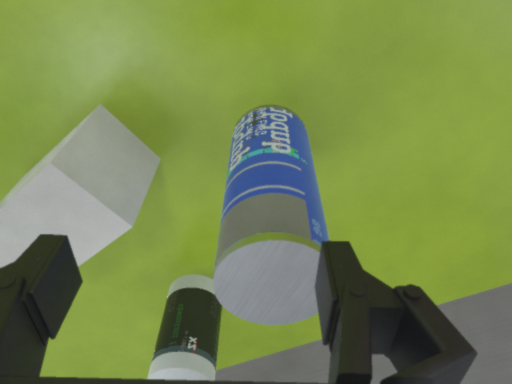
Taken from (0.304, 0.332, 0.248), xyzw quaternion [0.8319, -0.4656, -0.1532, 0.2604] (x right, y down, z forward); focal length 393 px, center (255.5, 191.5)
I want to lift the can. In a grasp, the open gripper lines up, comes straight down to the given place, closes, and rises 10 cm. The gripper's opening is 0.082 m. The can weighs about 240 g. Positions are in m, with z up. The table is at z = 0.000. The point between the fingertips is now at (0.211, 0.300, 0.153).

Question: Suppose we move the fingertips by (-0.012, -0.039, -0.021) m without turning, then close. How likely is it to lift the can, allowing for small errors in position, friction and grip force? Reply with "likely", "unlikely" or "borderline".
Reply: borderline
